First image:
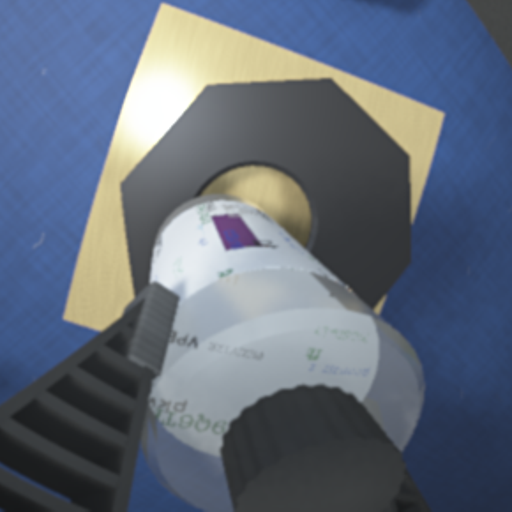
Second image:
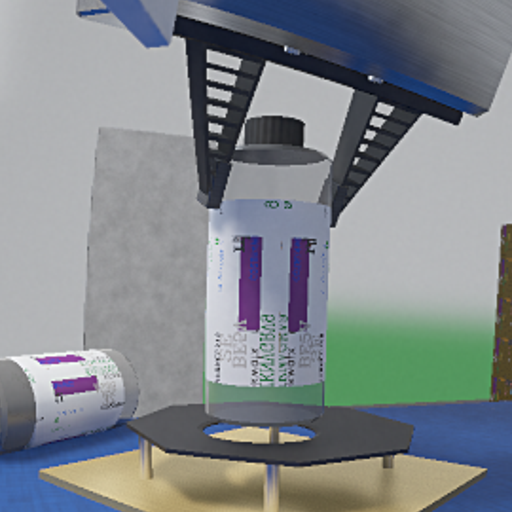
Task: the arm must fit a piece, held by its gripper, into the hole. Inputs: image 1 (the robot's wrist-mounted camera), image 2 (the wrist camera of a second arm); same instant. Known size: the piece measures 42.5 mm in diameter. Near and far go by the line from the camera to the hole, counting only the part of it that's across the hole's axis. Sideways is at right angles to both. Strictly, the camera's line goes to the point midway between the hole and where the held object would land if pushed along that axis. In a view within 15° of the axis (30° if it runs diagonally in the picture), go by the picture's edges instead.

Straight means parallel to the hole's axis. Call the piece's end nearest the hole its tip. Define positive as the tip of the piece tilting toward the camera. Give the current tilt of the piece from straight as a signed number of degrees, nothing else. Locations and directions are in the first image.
-2
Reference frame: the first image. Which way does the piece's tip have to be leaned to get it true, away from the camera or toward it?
Toward
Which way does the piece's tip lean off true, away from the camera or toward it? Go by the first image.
Away
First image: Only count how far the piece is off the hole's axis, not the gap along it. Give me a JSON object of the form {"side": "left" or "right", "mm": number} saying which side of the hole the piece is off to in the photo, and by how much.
{"side": "left", "mm": 15.3}
